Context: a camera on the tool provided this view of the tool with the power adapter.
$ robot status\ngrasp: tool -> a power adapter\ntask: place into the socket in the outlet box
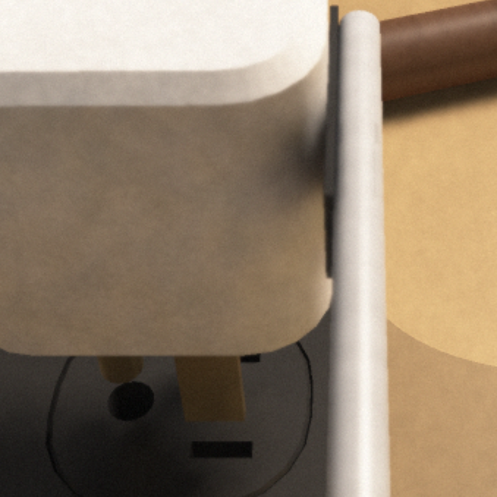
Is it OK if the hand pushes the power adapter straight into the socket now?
Yes. It's lined up and straight, so push it straight in.

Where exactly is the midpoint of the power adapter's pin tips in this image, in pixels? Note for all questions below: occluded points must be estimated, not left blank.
(175, 368)

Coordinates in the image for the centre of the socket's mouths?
(182, 400)

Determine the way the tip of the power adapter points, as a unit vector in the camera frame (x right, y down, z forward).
[0.01, 0.78, 0.63]

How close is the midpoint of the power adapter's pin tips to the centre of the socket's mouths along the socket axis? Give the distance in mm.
6.3 mm

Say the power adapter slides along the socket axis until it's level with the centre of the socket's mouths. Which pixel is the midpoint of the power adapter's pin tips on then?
(181, 402)

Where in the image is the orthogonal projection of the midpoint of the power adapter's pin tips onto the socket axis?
(176, 366)
